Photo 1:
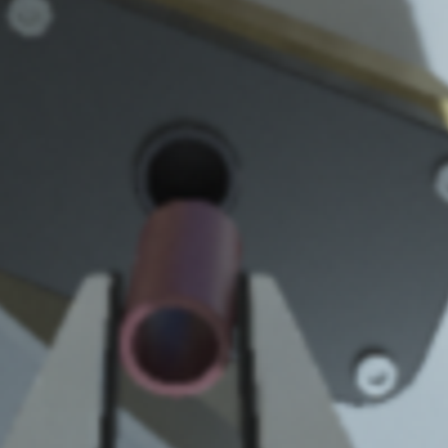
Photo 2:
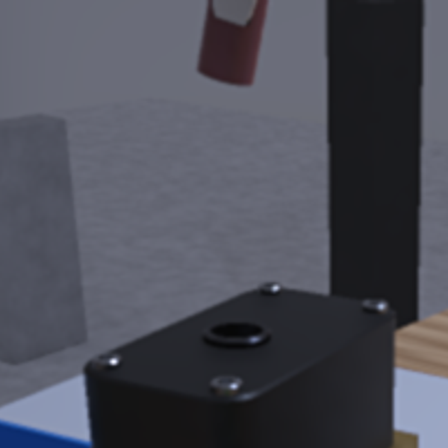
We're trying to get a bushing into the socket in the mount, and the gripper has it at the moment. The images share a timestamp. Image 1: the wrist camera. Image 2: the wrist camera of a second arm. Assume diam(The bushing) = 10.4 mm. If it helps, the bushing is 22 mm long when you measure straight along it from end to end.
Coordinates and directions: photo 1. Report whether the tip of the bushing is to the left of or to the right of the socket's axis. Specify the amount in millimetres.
0.0 mm
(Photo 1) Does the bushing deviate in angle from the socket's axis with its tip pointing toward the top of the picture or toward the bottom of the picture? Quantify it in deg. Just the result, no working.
up, 14°
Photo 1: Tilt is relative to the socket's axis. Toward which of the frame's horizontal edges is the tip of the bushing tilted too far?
Toward the top edge
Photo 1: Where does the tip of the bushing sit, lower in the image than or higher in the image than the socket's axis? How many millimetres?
0.0 mm
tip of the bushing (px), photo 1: (189, 248)
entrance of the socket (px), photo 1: (187, 180)
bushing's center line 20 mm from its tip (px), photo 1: (176, 336)
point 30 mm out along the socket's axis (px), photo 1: (188, 219)
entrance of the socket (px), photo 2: (236, 330)
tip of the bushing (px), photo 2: (225, 76)
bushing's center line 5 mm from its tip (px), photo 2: (230, 48)
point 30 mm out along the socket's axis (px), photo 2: (229, 176)
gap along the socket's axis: 48.0 mm
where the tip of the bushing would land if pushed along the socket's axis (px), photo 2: (236, 330)
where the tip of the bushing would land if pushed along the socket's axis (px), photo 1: (187, 180)
